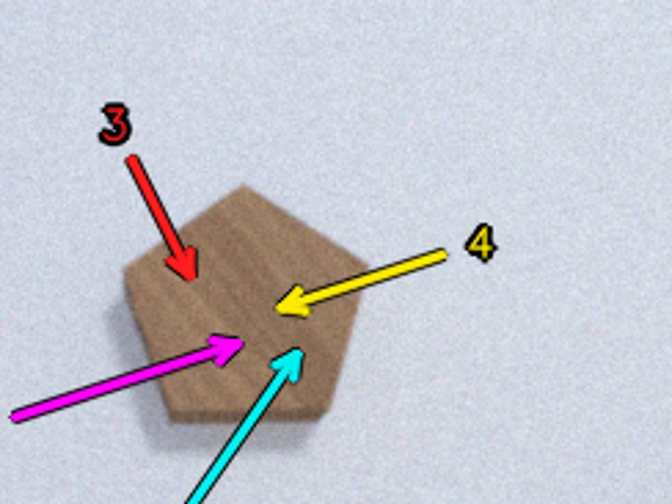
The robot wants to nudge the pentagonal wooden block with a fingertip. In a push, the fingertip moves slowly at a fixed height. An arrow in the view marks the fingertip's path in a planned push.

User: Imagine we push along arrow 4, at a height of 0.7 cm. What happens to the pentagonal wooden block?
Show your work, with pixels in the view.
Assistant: The push goes from (442, 254) to (281, 307).
In the view, it goes mostly left.
The center of mass is at (244, 315).
The push's line passes through the center of mass.
Pushing left, through the center of mass, slides it with almost no turn.
Answer: It slides along with almost no turn.
